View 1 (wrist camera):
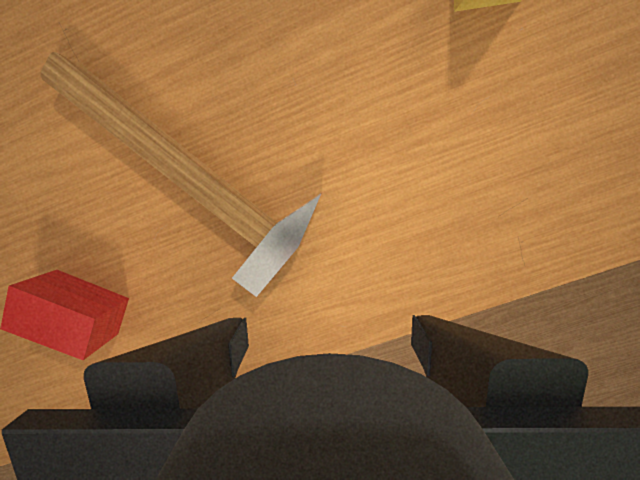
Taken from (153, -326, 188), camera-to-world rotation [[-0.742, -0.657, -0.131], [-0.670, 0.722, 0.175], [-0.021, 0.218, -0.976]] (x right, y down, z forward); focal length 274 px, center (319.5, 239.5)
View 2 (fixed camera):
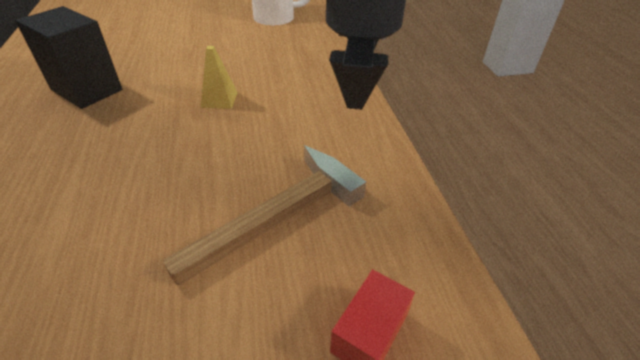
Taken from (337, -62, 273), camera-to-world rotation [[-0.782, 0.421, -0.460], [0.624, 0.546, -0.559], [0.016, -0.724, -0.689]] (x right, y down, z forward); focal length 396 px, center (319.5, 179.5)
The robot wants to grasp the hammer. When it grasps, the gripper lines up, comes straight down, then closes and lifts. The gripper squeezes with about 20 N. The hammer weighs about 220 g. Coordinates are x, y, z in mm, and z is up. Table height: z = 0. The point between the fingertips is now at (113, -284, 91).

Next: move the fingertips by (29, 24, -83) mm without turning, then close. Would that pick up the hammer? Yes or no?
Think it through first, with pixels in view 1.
Open fingertips: (227, 263) and (319, 262)
Their height above the table: 8 mm
Way in: clear.
The fingers overlap it by 12 mm from their tips.
Width at the pads: 36 mm
Once gripped, the pads press on it head-on.
Weight: about 220 g
Center of mass: (264, 237), 18 mm horizontally from the middle of where it's gripped
The pads can hold that.
Answer: Yes
